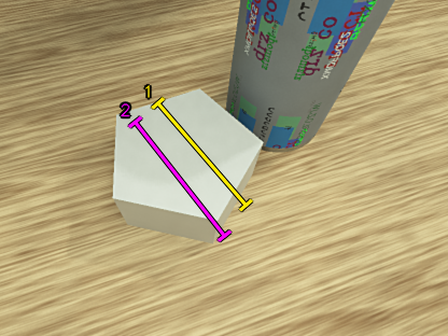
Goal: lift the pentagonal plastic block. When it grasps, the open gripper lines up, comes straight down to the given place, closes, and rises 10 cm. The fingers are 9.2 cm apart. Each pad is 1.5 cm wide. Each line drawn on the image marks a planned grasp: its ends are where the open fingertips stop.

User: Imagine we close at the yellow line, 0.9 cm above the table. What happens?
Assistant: It's held firmly, and lifts cleanly.
